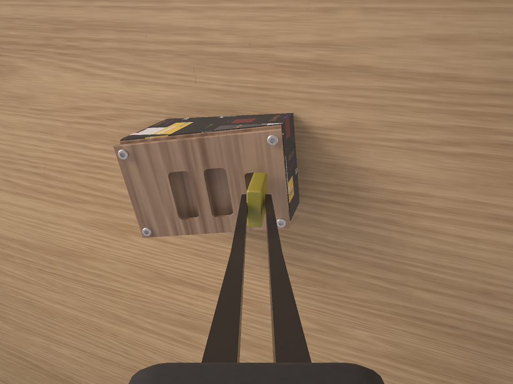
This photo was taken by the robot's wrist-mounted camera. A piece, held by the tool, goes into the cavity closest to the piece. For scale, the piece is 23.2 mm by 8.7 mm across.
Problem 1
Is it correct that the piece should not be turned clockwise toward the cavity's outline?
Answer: Yes

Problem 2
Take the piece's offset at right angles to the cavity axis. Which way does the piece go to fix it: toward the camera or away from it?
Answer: Away from the camera, 2.9 mm.

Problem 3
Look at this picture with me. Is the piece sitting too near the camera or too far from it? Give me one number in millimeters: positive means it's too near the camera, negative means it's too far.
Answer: +2.9 mm

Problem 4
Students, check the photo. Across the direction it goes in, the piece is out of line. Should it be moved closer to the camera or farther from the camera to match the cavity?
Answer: Farther

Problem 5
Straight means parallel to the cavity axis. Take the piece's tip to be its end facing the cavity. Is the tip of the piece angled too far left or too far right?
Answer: Too far right

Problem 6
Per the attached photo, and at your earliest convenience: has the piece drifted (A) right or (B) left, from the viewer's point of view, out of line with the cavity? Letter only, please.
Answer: A

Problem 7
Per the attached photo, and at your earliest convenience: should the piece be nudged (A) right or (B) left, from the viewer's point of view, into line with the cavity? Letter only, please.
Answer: B
